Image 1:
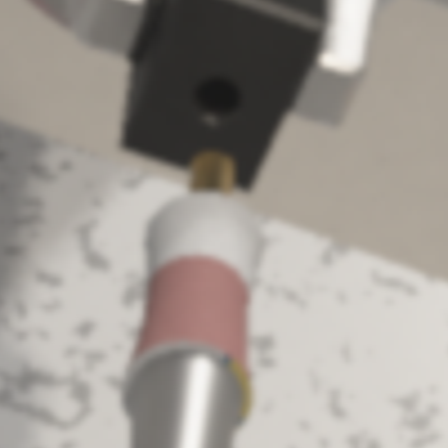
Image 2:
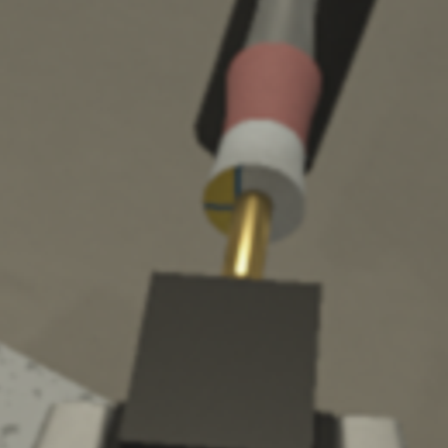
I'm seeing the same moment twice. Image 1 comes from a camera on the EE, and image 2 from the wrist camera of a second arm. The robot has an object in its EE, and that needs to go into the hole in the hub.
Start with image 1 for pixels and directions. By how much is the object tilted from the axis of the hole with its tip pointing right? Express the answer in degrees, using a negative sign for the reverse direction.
+2
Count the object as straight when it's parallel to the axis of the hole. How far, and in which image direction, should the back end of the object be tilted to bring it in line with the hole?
2° to the right
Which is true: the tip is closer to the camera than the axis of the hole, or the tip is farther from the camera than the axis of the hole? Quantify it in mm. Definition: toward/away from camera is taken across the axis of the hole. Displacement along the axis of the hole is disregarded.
Farther, 1.3 mm
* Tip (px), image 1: (212, 170)
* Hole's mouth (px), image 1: (217, 99)
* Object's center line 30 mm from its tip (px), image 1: (188, 381)
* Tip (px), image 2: (239, 289)
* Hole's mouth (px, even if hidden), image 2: (234, 360)
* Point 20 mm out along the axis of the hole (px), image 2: (253, 203)
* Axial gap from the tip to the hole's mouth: 9.8 mm
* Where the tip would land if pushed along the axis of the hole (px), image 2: (229, 371)
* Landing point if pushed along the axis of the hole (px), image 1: (215, 113)
